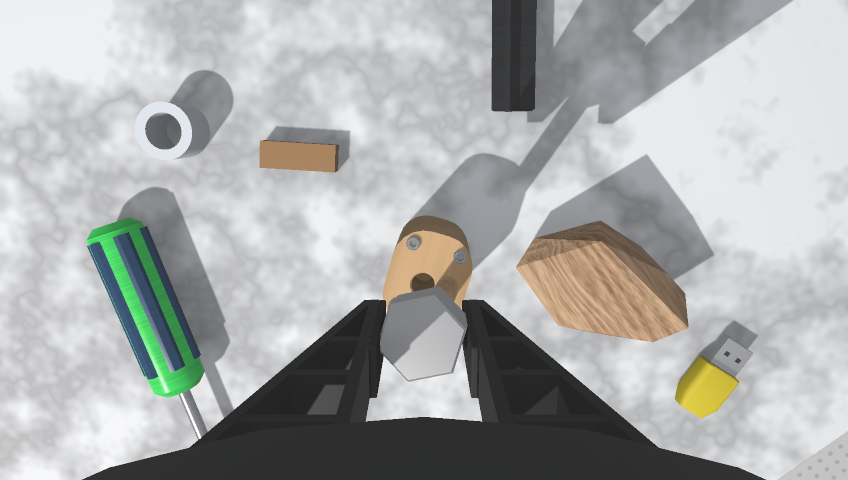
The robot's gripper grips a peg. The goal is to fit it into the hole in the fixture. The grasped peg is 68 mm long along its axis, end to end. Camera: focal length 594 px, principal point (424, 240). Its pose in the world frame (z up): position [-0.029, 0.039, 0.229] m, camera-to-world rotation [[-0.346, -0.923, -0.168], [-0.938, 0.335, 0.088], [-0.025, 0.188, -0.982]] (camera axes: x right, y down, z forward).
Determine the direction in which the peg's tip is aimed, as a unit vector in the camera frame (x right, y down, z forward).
[0.13, -0.09, 0.99]
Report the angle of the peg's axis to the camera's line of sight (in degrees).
11
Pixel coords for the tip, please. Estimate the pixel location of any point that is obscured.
(447, 287)
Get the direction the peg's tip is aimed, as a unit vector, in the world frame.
[-0.13, -0.06, -0.99]
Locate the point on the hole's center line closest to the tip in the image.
(423, 285)
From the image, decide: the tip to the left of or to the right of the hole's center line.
right
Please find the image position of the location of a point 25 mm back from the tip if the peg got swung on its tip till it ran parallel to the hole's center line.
(448, 310)
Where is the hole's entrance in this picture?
(423, 284)
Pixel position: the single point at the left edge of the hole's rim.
(411, 284)
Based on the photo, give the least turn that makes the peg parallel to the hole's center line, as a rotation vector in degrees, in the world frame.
[4, -7, 0]
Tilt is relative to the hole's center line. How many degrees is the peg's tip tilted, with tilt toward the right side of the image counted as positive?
6°
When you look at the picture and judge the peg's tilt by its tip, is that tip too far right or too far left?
The tip is too far right.
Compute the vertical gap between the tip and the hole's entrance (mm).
0.7
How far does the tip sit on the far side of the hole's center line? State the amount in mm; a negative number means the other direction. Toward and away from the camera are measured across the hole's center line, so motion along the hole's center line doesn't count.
+0.6
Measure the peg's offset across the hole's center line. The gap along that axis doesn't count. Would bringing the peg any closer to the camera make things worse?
No
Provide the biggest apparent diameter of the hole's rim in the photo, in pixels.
23
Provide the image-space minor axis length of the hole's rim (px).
22
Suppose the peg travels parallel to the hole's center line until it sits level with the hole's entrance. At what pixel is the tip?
(447, 287)
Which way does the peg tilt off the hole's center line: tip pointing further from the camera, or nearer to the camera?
further
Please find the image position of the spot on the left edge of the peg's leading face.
(436, 287)
